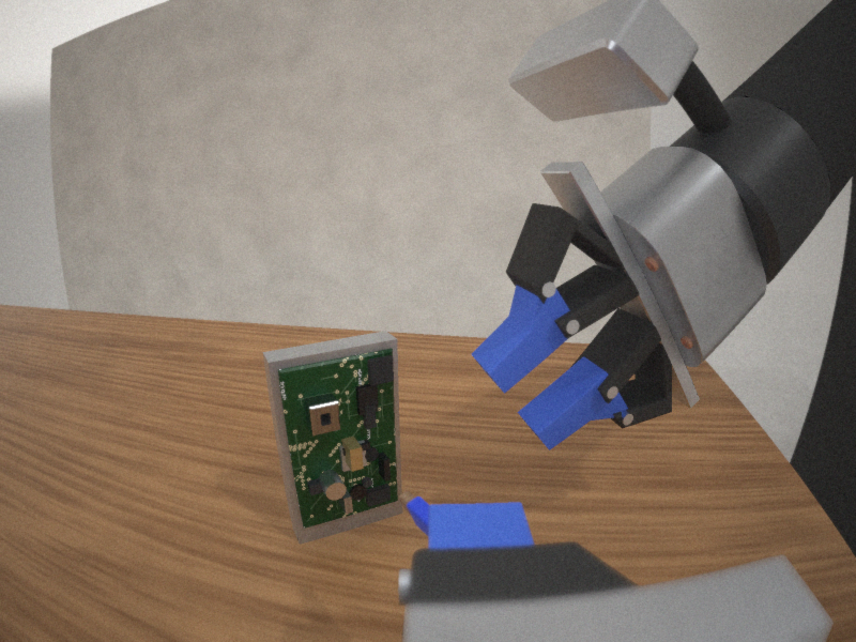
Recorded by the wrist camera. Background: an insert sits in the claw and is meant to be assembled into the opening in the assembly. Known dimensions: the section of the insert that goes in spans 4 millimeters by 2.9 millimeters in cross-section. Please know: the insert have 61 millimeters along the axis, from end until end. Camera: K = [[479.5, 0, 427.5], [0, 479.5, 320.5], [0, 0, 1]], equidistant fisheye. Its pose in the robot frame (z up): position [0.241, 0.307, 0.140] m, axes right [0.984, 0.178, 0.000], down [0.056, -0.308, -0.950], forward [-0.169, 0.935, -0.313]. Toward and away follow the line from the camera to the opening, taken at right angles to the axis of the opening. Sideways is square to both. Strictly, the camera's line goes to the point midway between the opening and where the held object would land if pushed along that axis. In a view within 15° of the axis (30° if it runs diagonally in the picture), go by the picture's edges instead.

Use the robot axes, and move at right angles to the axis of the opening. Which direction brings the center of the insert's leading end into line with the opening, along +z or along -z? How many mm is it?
-z, 6.7 mm
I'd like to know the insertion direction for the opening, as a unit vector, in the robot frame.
[-0.63, 0.78, 0.00]
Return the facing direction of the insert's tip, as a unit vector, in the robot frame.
[-0.67, 0.74, -0.07]
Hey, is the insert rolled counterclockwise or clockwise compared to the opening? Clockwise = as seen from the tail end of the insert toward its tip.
counterclockwise
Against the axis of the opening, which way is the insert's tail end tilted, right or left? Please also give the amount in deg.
right, 4.8 deg
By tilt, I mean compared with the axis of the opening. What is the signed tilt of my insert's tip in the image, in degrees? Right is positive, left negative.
-4.8°
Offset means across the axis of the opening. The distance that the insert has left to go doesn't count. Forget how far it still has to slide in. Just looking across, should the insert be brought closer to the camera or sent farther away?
farther away
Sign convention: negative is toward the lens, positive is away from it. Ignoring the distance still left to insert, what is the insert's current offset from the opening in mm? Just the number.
-5.3
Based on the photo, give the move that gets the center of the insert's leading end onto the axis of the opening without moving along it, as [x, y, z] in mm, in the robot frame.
[-1.3, -1.1, -6.7]
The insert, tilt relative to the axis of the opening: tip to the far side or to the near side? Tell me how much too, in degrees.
far side, 2.4 deg
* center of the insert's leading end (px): (404, 497)
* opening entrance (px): (325, 419)
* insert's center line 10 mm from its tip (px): (426, 519)
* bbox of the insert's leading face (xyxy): [398, 491, 409, 504]
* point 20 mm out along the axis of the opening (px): (346, 449)
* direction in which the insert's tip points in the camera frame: [-0.53, -0.19, 0.82]
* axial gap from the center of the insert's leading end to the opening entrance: 55.5 mm
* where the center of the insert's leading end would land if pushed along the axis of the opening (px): (328, 400)
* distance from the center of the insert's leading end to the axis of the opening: 6.9 mm
